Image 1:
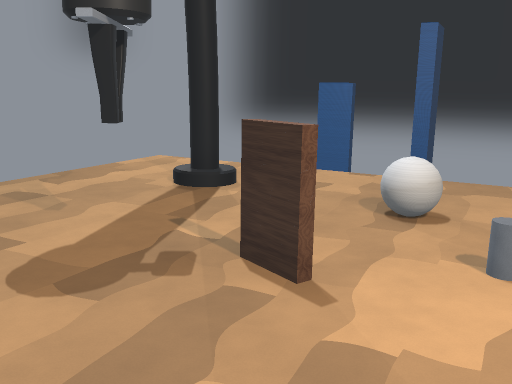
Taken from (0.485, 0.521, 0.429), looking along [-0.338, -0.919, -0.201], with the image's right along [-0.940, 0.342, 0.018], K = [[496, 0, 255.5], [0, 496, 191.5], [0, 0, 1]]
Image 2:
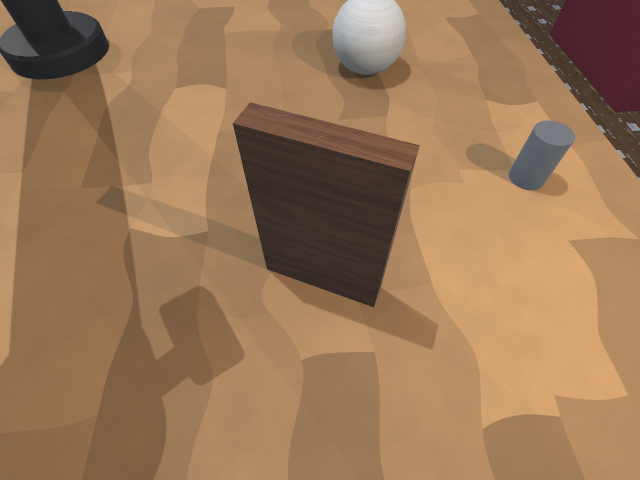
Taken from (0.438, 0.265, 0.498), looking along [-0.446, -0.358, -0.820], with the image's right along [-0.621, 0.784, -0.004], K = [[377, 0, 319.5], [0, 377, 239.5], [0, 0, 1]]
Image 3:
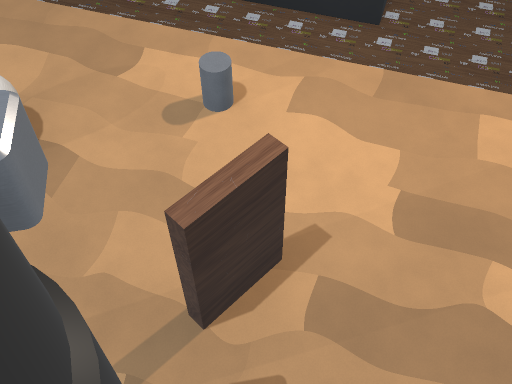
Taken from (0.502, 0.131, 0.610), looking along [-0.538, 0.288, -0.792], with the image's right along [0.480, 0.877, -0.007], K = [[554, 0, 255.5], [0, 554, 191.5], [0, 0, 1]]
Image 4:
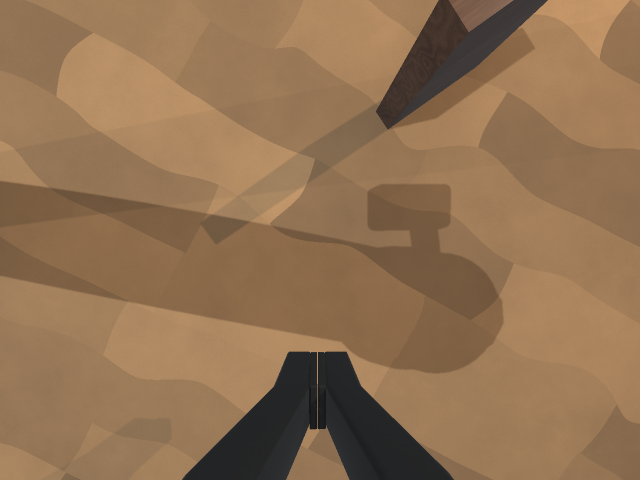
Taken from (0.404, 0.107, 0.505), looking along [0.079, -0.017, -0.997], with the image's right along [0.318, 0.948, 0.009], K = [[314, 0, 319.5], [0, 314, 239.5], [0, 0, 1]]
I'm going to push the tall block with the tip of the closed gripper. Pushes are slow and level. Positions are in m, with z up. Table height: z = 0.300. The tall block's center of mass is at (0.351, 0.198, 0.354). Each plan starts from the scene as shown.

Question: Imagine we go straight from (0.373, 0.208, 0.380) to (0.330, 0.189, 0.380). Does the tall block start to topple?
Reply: Yes.

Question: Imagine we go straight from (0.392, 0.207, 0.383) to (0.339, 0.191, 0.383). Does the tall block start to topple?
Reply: Yes
